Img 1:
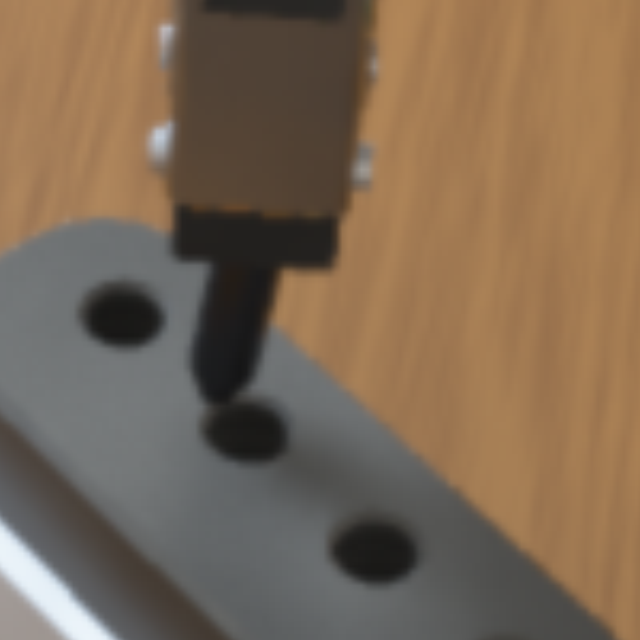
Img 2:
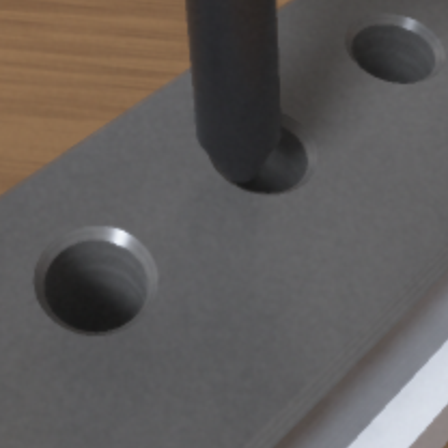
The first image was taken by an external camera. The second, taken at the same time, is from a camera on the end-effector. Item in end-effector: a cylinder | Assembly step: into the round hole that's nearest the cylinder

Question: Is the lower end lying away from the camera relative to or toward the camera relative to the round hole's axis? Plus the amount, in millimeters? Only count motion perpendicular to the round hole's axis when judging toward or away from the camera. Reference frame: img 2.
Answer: 4.3 mm toward
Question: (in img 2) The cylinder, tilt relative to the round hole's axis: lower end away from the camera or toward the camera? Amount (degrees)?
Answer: 6 degrees toward
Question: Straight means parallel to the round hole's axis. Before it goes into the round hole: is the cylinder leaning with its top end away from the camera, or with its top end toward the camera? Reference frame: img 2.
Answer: away
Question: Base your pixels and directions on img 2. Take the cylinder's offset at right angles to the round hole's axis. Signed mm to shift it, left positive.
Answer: -1.7 mm
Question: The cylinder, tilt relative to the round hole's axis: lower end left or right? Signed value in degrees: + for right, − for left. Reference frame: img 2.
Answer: 9
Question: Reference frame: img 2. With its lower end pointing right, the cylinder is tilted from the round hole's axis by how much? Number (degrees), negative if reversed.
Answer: 9
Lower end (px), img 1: [214, 398]
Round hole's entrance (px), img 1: [247, 428]
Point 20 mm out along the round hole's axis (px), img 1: [256, 298]
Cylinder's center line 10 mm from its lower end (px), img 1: [231, 327]
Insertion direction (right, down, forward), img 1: [-0.01, 0.65, 0.76]
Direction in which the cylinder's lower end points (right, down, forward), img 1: [-0.15, 0.72, 0.67]
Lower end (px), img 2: [240, 169]
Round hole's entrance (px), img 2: [262, 149]
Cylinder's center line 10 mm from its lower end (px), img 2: [235, 85]
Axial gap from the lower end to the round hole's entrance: 1.6 mm
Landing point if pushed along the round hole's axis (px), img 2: [239, 181]
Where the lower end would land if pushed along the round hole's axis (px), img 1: [214, 408]
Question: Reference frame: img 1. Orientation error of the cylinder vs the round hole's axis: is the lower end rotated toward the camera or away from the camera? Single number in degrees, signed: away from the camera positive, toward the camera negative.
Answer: -7
